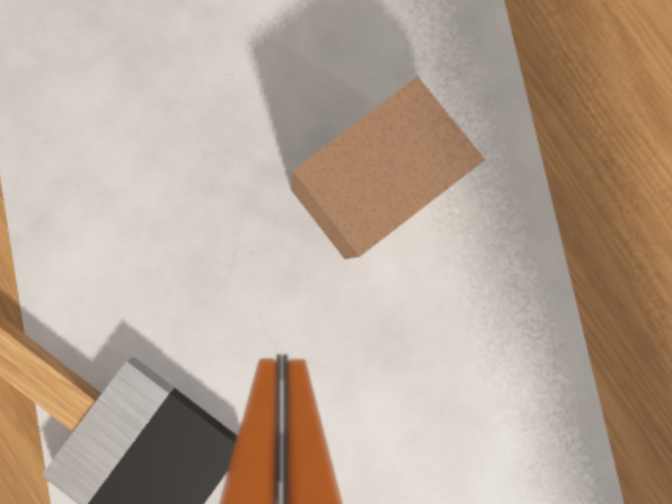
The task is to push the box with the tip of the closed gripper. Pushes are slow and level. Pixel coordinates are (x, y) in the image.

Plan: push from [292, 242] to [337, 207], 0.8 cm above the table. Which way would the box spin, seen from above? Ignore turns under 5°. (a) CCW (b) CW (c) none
c
